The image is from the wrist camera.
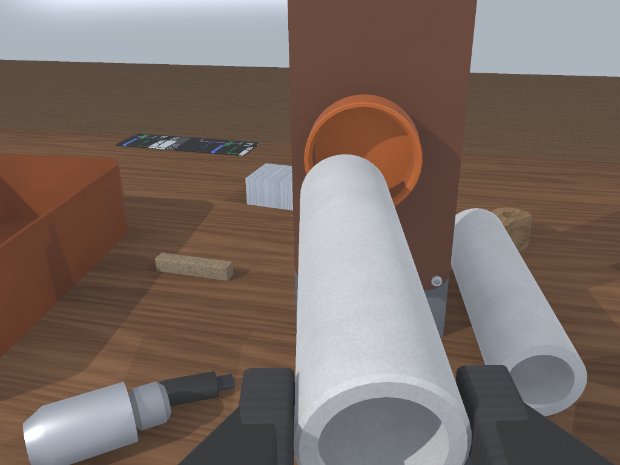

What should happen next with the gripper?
Tilt the gripped tube's rear end 6° left, pivoting on its leading end. Shift the gripped tube 5.8 mm right and 14.2 mm closer to the camera. Then slide it straight in.
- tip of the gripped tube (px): [344, 196]
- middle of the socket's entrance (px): [362, 161]
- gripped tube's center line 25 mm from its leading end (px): [348, 222]
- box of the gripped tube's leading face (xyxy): [300, 154, 387, 235]
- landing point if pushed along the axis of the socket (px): [344, 193]
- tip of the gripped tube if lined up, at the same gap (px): [362, 163]
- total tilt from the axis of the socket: 6°
